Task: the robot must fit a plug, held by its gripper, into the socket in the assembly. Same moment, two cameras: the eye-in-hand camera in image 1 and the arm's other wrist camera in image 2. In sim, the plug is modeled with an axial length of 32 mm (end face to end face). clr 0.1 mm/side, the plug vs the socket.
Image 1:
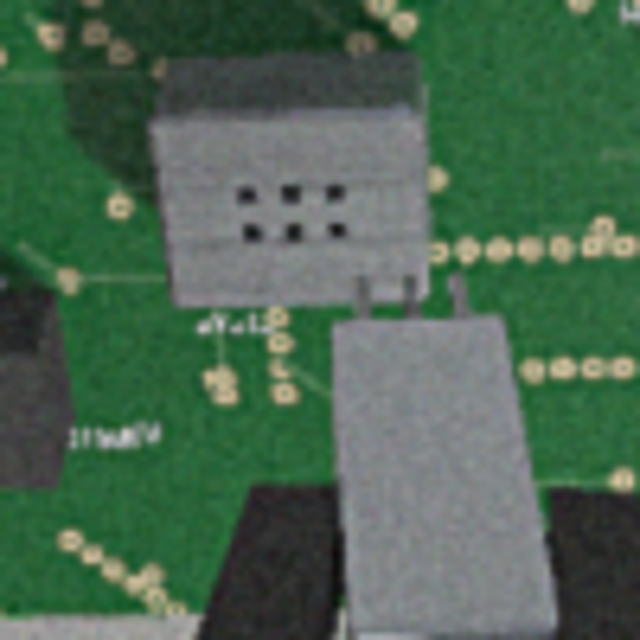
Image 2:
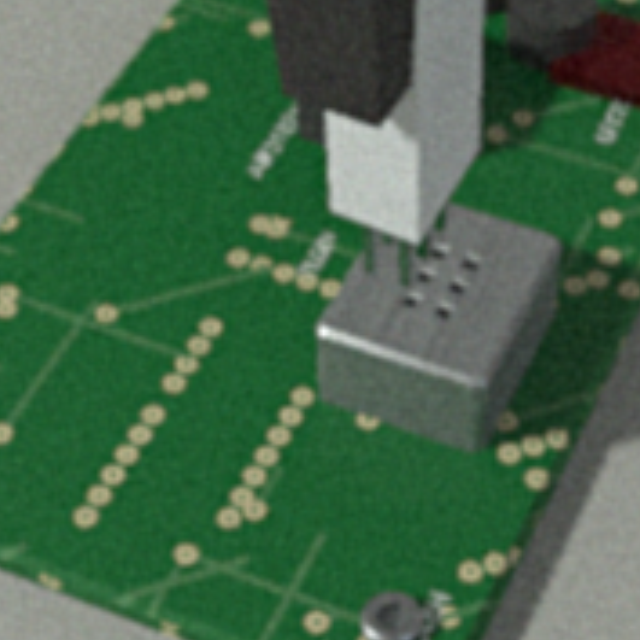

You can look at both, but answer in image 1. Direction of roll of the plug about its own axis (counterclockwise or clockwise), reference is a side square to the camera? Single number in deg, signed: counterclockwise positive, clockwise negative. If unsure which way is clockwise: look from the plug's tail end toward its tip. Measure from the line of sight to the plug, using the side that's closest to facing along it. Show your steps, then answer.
Across its tip, its midline runs from [354, 302] to [462, 299]
Square to the camera, that would run from [355, 307] to [462, 294]
So it's rolled about 6° clockwise
So: -6
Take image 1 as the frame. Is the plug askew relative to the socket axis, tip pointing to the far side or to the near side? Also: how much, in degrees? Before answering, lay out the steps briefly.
Tip at [408, 301]
20 mm back along its center line: [434, 520]
If it were straight, that would be at [398, 529]
The difference has a component of 11.3 px to the near side
At about 17.21 px/mm, that's 11.3 / 17.21 = 0.7 mm
Its tail end leans asin(0.7 / 20) = 2° that way, so its tip points to the far side
So: 2 degrees to the far side
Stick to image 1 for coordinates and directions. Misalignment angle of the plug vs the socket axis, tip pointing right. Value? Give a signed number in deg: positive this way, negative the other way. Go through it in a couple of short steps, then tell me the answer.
Tip at [408, 301]
20 mm back along its center line: [434, 520]
If it were straight, that would be at [398, 529]
The difference has a component of 35.4 px right
At about 21.62 px/mm, that's 35.4 / 21.62 = 1.6 mm
Its tail end leans asin(1.6 / 20) = 5° that way, so its tip points left
So: -5
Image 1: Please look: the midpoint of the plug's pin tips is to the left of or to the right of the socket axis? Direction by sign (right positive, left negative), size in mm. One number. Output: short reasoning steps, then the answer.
Tip at [408, 301], socket at [291, 214]
Gap along the axis ≈ 10.6 mm
Pushed straight in, it lands at [413, 204]
Its miss has a component of 120.5 px right
Scale that way ≈ 17.17 px/mm
Offset = 120.5 / 17.17 = 7.0 mm
So: 7.0
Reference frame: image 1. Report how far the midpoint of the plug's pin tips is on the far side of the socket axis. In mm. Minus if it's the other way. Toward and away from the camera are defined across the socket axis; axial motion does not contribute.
-1.4
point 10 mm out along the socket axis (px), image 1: [278, 304]
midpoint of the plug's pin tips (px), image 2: [406, 247]
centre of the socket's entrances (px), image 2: [441, 281]
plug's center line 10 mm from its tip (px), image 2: [405, 148]
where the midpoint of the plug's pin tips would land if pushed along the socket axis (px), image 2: [405, 352]
